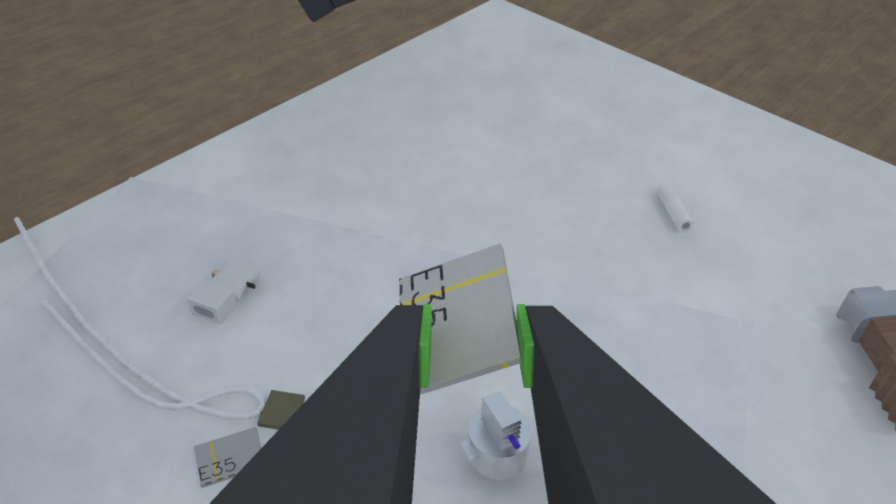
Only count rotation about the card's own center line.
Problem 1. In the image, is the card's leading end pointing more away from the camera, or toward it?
away
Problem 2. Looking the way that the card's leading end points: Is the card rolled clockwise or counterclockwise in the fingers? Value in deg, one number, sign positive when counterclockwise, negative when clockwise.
+22
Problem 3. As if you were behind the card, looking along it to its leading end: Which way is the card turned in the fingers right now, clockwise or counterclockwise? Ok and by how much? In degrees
counterclockwise, 22°
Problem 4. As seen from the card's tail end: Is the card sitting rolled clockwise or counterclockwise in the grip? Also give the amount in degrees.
counterclockwise, 22°
